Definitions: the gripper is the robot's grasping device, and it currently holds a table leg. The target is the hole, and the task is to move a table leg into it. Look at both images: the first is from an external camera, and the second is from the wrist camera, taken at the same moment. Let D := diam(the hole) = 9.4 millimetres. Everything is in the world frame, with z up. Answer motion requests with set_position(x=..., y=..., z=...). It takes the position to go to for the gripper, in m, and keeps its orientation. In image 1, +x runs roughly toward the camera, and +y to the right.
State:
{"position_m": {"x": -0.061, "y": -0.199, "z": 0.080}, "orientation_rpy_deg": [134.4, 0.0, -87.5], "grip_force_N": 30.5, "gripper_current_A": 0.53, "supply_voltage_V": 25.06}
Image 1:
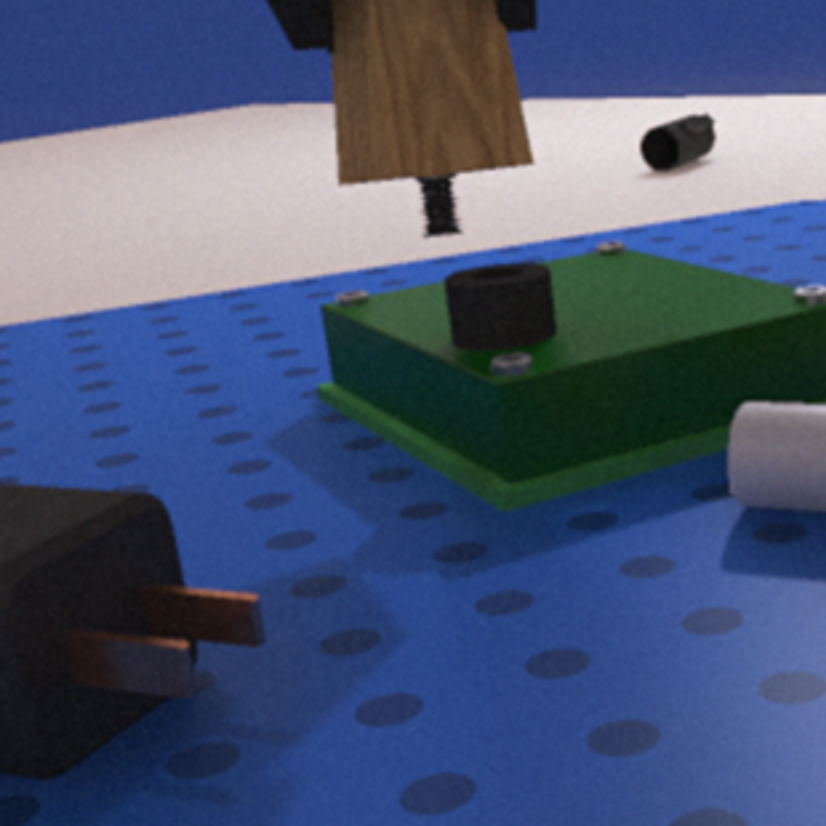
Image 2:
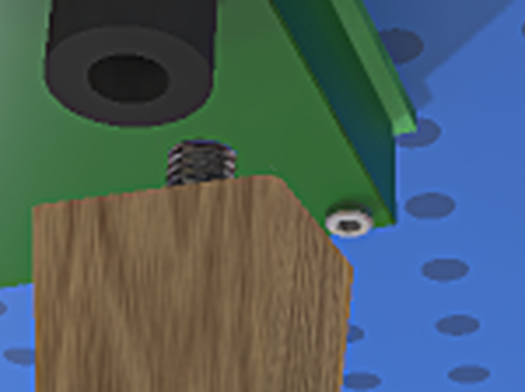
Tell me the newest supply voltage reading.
25.06 V
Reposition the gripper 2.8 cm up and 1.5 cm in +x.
set_position(x=-0.046, y=-0.199, z=0.108)
